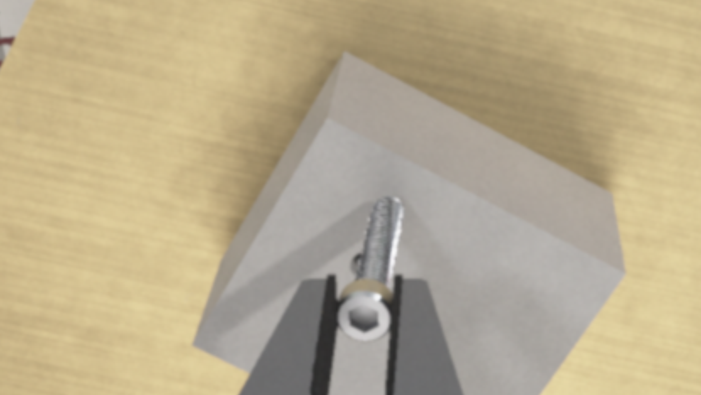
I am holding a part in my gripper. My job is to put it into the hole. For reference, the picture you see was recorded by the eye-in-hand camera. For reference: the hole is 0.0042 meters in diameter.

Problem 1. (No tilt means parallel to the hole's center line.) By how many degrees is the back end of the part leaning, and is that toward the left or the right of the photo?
2°, toward the left.

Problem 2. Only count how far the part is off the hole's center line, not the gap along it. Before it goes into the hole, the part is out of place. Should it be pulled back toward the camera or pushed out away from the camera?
Pushed out

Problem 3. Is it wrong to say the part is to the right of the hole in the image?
No

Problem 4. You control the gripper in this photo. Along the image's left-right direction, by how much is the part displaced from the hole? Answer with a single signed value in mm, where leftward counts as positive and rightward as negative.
-1.5 mm
